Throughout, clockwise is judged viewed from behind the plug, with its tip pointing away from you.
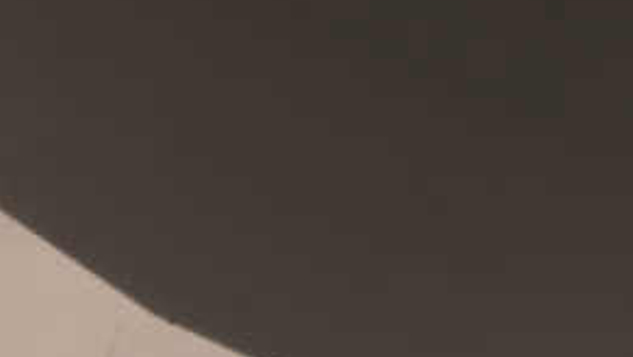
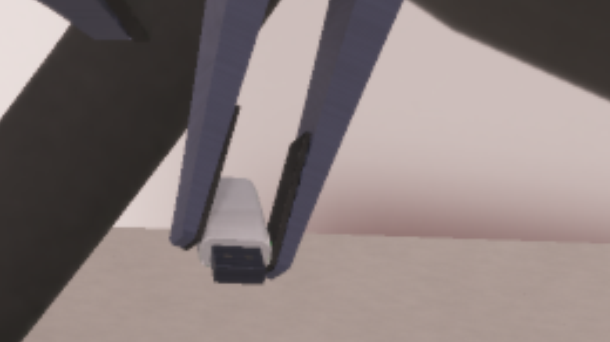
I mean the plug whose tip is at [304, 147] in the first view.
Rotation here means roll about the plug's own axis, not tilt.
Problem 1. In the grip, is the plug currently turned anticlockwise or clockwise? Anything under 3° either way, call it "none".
clockwise
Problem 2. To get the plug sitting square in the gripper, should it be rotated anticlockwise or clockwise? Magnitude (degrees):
anticlockwise, 17°
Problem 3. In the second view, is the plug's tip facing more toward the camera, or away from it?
toward
